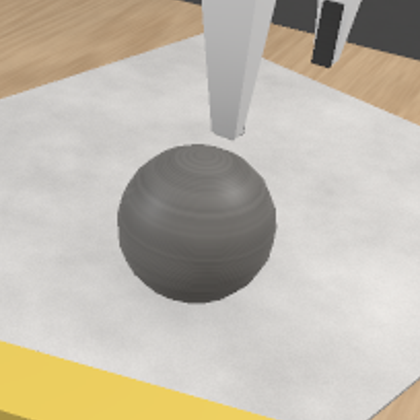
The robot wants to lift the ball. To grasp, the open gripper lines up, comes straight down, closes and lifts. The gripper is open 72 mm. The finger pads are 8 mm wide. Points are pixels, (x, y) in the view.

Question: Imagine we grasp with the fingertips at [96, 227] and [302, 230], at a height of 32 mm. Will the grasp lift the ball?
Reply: Yes.
